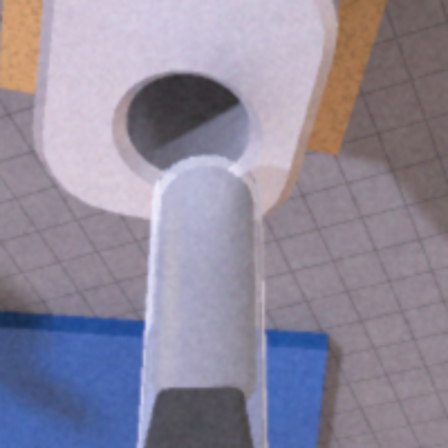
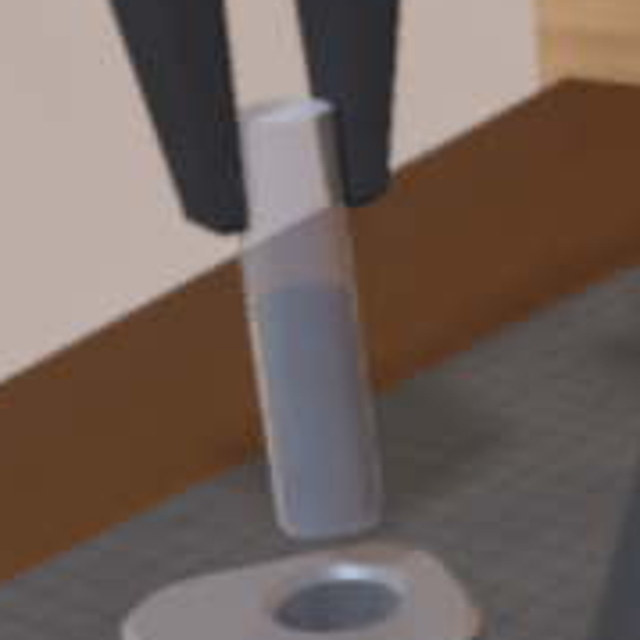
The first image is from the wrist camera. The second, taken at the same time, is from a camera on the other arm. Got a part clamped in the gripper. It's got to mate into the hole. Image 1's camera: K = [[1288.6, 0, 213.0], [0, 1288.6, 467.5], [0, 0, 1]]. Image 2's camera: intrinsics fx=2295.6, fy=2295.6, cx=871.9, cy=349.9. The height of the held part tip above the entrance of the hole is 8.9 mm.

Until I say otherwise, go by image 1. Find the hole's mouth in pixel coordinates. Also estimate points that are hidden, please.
(187, 135)
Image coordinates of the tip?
(207, 194)
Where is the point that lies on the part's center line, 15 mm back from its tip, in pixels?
(205, 281)
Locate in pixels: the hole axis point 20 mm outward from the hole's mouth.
(169, 245)
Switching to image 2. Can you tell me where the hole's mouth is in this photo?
(337, 596)
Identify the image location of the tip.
(332, 521)
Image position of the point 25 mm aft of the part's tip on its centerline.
(307, 335)
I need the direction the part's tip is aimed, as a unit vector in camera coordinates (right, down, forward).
[0.05, 0.95, 0.32]
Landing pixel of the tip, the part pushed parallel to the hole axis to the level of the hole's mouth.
(338, 583)
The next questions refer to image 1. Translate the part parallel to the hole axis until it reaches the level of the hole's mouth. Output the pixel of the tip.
(213, 148)
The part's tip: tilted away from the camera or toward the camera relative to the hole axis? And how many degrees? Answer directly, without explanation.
1° away
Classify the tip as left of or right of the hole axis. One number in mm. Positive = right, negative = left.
3.5
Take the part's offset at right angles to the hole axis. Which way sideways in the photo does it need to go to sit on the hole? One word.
left
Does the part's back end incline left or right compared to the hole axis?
Right
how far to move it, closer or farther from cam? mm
closer, 1.2 mm
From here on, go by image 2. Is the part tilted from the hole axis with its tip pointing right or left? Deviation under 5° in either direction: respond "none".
none
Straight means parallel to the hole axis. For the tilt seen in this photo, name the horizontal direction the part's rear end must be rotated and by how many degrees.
Right, 2°
